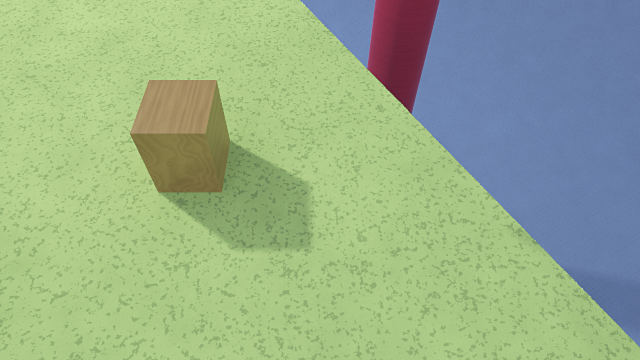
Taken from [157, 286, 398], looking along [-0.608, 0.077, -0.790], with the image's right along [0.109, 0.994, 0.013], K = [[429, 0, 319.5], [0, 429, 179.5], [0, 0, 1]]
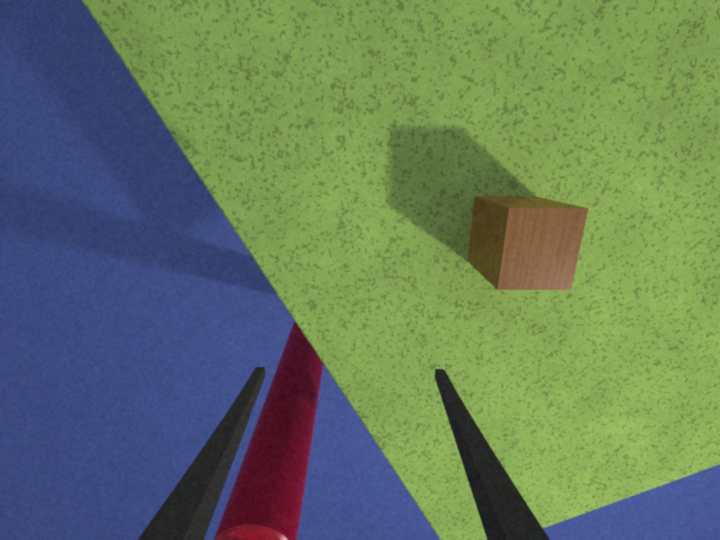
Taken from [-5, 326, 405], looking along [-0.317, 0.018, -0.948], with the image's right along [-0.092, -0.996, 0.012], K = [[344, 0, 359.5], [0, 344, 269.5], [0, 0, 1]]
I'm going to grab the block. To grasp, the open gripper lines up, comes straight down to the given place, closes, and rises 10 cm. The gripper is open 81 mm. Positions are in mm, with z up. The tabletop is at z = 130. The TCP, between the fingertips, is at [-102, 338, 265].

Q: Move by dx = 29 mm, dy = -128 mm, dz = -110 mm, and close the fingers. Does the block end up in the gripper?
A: Yes

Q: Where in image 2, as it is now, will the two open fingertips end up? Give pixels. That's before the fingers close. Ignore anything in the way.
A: [464, 235] and [571, 236]

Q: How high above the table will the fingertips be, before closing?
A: 25 mm

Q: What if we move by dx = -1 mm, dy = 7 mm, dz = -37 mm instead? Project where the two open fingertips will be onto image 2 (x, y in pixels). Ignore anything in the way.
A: [269, 334] and [408, 335]

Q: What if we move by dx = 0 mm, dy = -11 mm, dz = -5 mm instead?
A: [290, 362] and [455, 364]

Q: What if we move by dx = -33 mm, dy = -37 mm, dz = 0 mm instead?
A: [350, 420] and [510, 421]

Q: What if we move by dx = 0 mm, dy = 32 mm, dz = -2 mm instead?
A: [200, 374] and [368, 375]

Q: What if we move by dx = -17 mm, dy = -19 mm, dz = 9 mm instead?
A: [308, 410] and [480, 411]

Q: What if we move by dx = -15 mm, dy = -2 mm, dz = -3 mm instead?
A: [275, 391] and [437, 393]

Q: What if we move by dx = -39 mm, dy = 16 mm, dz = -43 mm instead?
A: [269, 384] and [396, 386]

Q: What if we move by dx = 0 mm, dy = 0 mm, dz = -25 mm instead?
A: [277, 343] and [425, 345]
